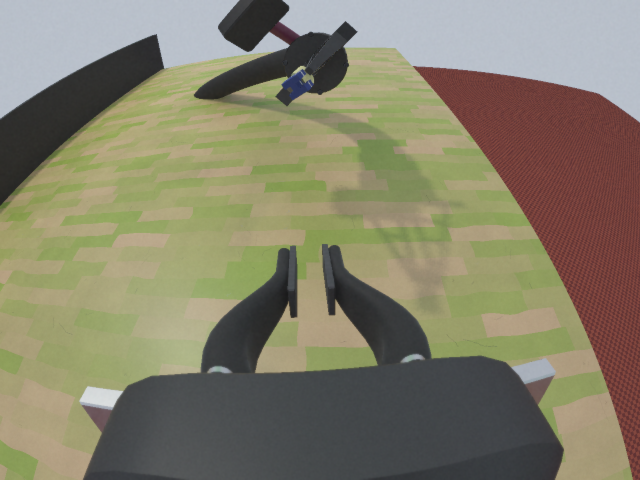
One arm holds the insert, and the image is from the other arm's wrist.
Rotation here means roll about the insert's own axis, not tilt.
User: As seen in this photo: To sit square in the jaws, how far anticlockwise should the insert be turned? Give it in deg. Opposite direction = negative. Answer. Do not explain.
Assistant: 15

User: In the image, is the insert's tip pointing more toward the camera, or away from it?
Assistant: toward

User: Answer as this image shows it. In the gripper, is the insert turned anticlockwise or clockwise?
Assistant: clockwise

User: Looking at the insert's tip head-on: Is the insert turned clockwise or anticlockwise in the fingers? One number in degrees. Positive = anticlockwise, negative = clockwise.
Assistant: -15
